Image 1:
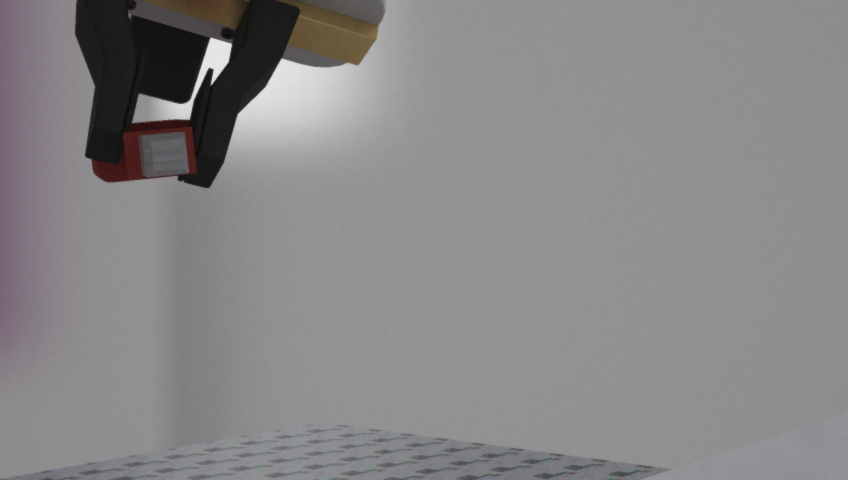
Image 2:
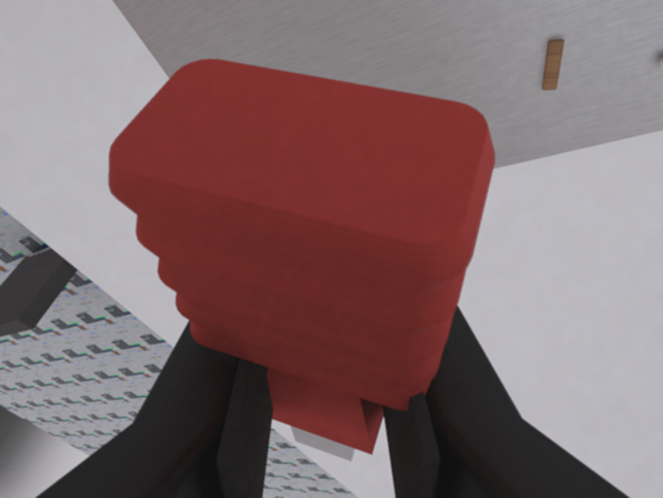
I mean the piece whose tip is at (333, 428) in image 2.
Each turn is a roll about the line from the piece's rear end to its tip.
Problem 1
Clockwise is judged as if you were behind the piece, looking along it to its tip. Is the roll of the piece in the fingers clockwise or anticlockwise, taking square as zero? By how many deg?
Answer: clockwise, 20 degrees
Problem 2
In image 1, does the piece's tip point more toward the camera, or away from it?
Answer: toward
